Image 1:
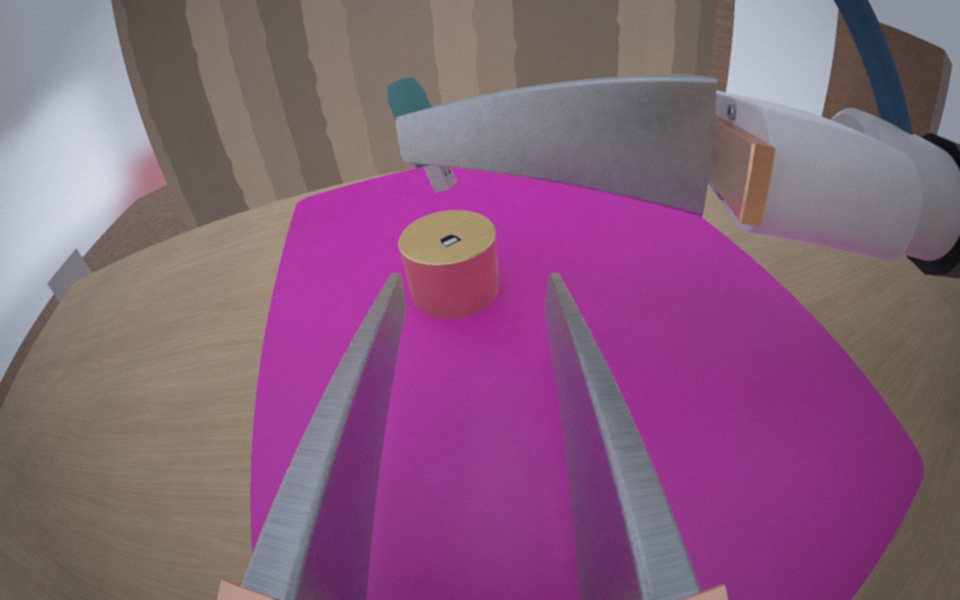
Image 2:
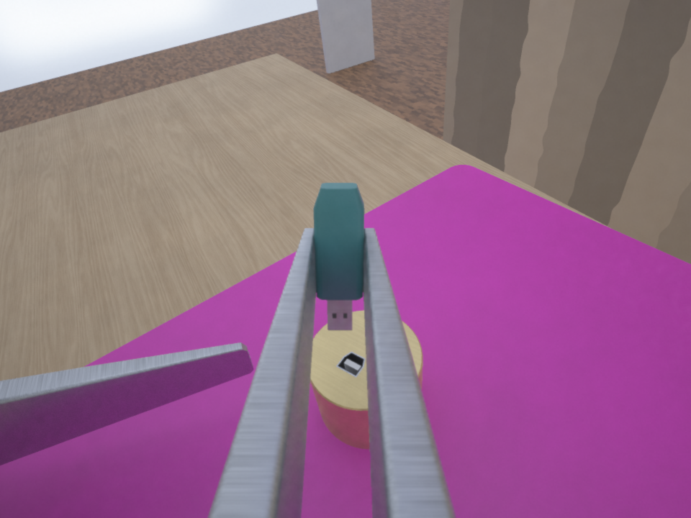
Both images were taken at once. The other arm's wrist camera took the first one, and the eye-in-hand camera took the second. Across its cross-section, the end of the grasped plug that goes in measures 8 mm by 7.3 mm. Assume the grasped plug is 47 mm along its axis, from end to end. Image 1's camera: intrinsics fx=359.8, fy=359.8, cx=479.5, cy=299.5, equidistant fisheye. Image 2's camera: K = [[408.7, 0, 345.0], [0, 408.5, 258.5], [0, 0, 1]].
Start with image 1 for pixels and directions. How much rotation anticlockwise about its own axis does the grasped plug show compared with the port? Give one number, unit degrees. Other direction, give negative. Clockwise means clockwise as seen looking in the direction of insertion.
35
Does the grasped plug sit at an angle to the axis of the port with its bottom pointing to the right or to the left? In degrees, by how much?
14 degrees right
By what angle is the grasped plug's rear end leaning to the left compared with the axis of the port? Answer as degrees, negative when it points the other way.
14
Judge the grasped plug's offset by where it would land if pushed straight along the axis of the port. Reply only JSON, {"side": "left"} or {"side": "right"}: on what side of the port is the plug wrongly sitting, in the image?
{"side": "right"}
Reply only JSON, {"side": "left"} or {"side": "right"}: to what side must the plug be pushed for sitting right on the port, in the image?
{"side": "left"}
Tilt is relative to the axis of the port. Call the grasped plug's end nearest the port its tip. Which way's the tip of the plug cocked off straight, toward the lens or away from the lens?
Toward
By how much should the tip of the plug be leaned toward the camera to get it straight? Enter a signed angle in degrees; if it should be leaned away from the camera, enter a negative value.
-15°
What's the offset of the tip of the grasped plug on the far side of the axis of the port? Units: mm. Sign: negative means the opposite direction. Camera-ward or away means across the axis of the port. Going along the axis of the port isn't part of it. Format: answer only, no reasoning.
-2
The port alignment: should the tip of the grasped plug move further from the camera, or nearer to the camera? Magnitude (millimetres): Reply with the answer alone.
2 mm further
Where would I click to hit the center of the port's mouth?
(449, 240)
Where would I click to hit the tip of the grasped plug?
(445, 188)
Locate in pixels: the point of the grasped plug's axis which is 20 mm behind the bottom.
(426, 142)
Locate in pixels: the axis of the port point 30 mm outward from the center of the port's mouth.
(440, 178)
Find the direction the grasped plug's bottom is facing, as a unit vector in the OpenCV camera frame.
[0.35, 0.81, 0.48]
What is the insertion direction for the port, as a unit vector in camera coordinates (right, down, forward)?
[0.08, 0.73, 0.68]
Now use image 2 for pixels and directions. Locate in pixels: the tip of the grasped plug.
(340, 324)
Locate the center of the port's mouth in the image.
(352, 363)
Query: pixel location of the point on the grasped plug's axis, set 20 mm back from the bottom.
(339, 270)
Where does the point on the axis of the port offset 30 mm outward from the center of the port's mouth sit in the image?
(343, 312)
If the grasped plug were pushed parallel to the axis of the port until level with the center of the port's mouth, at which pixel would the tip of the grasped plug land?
(348, 368)
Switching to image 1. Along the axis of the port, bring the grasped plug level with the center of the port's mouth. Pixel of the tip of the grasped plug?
(453, 242)
